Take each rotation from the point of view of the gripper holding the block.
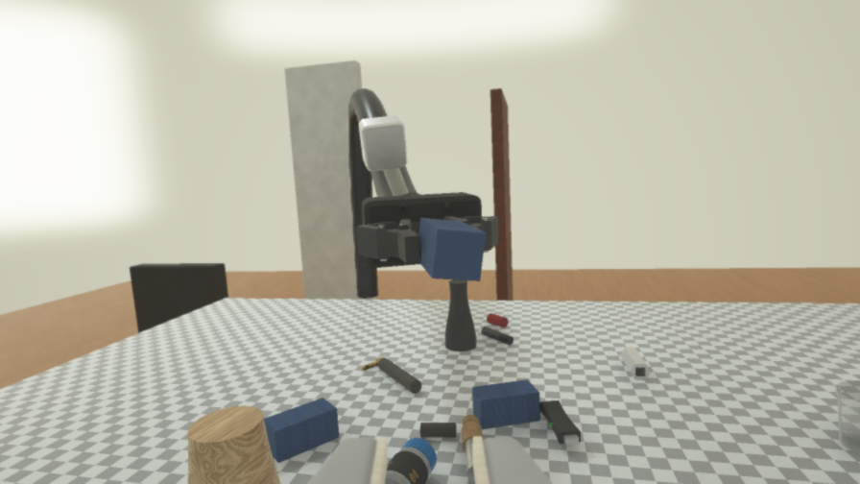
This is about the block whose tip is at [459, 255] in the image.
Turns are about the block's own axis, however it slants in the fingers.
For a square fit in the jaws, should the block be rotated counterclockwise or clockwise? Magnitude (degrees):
Clockwise, 9 degrees
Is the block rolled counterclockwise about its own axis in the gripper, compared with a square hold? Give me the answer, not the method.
Yes
